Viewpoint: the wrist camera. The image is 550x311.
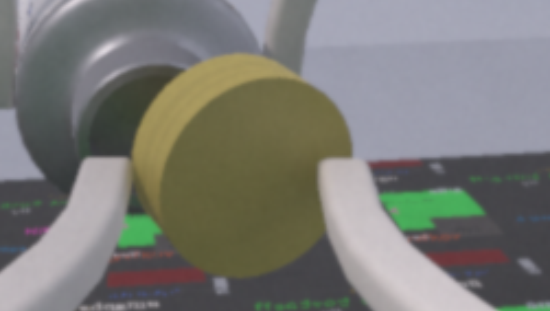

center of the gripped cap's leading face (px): (227, 149)
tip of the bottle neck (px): (155, 137)
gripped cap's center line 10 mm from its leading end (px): (253, 173)
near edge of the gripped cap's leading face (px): (198, 62)
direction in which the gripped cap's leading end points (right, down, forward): [-0.41, -0.28, 0.87]
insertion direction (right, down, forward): [-0.17, -0.28, 0.94]
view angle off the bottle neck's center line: 23°
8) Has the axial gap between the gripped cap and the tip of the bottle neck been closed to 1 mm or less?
no
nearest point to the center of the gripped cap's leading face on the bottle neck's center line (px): (162, 162)
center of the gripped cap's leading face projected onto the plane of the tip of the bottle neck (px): (216, 126)
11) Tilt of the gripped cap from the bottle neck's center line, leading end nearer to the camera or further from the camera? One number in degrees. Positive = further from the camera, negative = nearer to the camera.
-5
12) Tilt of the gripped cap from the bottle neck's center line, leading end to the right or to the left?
left
